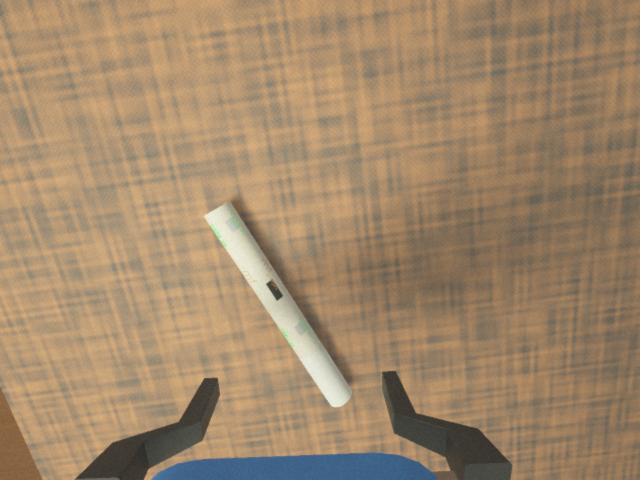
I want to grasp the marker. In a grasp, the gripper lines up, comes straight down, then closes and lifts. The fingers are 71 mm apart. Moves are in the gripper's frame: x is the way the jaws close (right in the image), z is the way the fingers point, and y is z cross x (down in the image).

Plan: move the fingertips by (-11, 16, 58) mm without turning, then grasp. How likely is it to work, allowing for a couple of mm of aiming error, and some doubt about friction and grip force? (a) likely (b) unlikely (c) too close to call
c

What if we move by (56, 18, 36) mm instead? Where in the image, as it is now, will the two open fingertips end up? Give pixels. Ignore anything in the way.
(342, 366) and (471, 361)

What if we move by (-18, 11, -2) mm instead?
(178, 412) and (340, 406)

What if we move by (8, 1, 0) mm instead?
(238, 387) and (400, 381)
